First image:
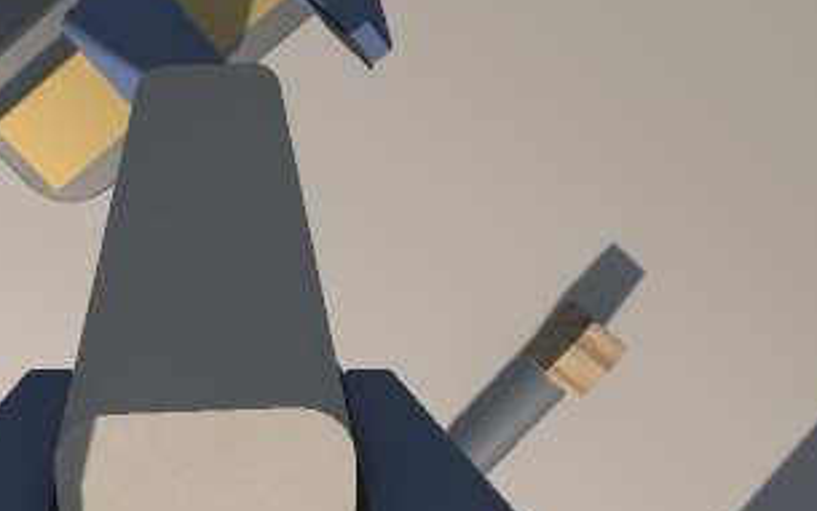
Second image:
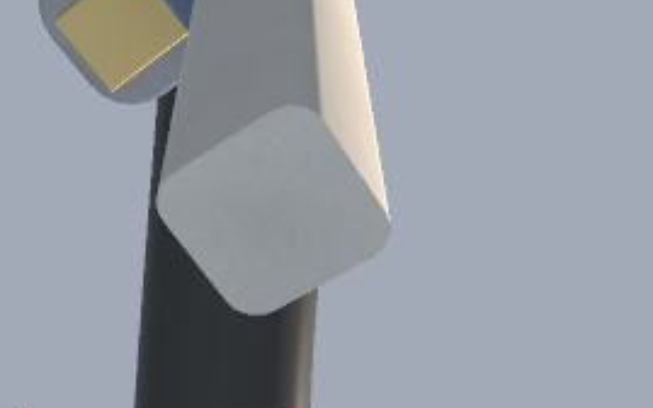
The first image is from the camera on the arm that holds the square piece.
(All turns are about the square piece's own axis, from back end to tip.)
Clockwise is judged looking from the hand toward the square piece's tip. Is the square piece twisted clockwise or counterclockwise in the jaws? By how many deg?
2° counterclockwise
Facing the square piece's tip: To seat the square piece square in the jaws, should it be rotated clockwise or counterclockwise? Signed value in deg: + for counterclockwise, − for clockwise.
2
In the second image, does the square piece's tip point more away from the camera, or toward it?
toward
